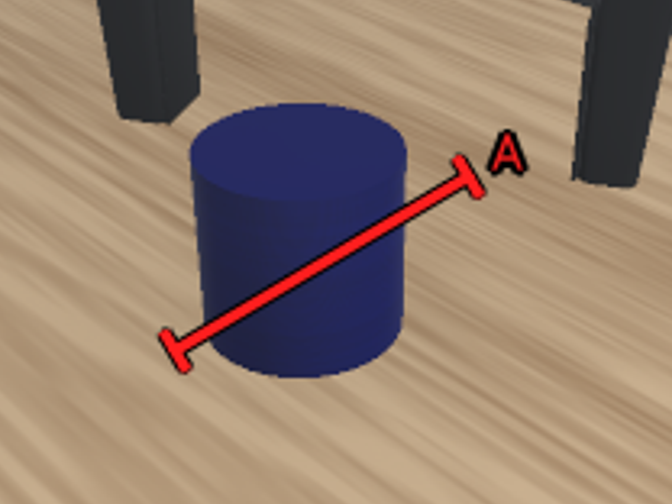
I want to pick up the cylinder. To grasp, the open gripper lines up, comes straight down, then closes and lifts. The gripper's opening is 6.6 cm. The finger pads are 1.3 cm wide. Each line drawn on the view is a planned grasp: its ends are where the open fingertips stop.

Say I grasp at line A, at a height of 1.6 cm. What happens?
It's held firmly, and lifts cleanly.
